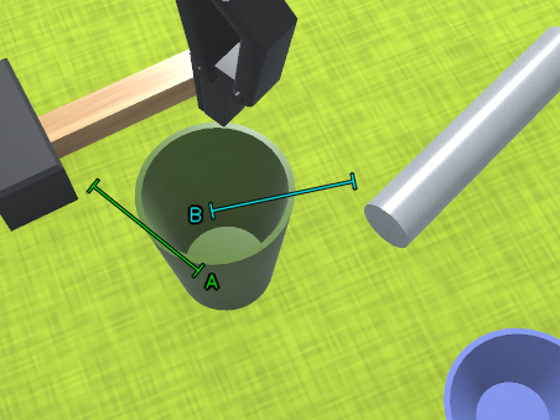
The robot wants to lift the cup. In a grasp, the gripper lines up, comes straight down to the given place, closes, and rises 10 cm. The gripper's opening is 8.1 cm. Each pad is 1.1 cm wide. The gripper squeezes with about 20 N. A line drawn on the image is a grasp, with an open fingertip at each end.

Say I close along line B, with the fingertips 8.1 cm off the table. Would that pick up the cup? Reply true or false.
true
